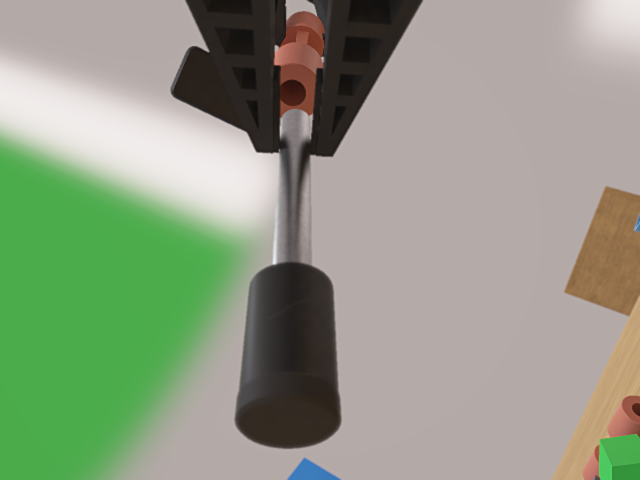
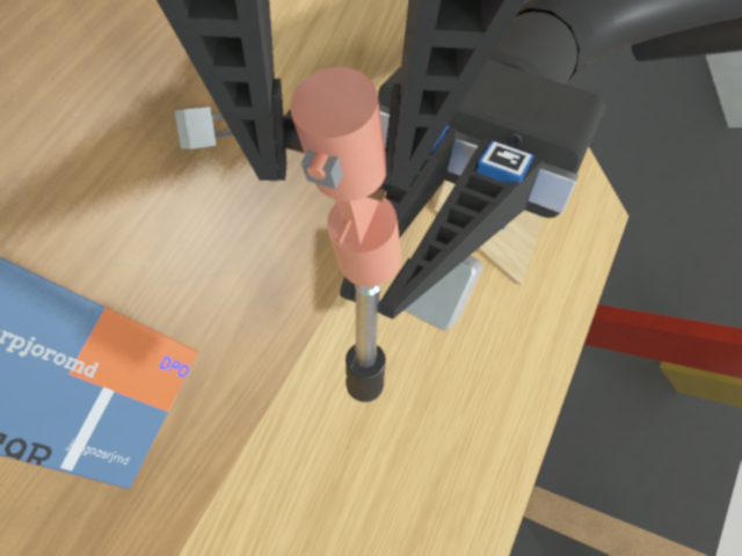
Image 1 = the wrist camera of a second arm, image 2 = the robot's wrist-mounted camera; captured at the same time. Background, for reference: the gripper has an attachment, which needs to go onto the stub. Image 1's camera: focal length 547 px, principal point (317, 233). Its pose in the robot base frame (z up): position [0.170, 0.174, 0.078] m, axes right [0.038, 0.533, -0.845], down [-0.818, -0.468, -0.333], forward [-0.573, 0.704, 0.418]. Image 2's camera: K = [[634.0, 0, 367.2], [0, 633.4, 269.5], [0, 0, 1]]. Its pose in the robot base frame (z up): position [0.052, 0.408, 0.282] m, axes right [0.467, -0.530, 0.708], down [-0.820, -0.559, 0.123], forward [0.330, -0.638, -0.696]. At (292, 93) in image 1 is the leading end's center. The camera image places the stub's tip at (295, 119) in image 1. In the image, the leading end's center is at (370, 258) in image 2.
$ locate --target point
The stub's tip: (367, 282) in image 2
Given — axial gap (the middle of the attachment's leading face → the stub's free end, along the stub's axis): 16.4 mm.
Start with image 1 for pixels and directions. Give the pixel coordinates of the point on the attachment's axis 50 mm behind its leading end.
(301, 44)
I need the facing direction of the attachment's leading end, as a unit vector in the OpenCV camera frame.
[-0.03, 0.56, -0.82]
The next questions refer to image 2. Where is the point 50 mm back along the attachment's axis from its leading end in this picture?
(345, 152)
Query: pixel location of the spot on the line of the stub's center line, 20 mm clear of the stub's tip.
(368, 246)
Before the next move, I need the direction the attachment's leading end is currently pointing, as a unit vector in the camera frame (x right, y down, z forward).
[0.10, 0.41, 0.91]
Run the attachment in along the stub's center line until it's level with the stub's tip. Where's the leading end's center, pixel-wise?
(369, 287)
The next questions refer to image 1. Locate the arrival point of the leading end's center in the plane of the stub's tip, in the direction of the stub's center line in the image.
(291, 123)
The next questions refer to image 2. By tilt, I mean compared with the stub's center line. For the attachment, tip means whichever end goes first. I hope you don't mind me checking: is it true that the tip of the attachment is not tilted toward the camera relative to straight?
Yes
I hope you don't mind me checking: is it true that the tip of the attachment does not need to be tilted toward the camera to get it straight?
No
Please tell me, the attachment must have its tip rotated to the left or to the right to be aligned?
To the left.
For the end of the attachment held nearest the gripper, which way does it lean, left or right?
left
